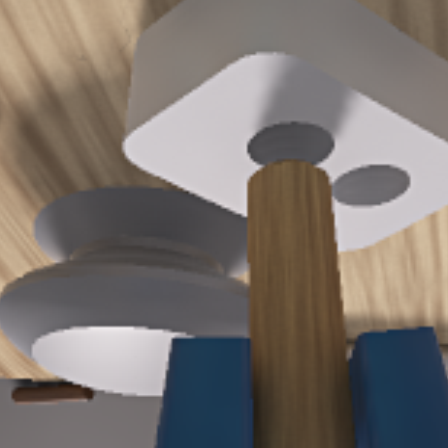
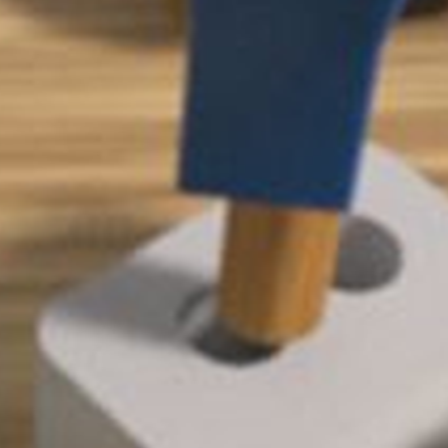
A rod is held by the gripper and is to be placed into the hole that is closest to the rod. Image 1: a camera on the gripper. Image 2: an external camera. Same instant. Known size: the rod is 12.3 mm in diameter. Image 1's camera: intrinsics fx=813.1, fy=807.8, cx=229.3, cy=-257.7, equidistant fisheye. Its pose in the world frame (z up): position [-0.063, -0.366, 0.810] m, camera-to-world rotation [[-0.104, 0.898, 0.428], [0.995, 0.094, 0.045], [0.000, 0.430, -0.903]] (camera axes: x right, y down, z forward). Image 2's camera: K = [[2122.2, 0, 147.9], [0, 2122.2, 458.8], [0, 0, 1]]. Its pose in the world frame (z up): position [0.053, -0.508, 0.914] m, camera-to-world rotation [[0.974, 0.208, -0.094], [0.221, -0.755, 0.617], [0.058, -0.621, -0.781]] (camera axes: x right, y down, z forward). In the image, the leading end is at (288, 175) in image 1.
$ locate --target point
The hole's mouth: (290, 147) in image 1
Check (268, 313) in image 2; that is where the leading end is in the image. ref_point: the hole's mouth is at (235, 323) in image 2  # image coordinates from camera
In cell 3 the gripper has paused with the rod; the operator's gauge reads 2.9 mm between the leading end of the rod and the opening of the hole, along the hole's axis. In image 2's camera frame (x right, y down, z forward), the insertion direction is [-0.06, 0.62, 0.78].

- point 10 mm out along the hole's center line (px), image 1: (294, 202)

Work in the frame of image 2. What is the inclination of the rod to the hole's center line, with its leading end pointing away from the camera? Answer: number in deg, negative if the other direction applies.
0
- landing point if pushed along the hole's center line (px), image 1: (287, 160)
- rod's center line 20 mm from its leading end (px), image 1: (294, 291)
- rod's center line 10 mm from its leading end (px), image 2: (278, 250)
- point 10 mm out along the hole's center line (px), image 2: (243, 262)
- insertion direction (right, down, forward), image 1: [0.00, -0.43, 0.90]
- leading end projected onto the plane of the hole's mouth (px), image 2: (266, 330)

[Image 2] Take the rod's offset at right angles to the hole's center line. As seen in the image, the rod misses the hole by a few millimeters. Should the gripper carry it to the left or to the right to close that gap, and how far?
To the left, 3.5 mm

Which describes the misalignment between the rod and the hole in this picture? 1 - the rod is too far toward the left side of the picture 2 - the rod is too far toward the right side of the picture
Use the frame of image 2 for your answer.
2
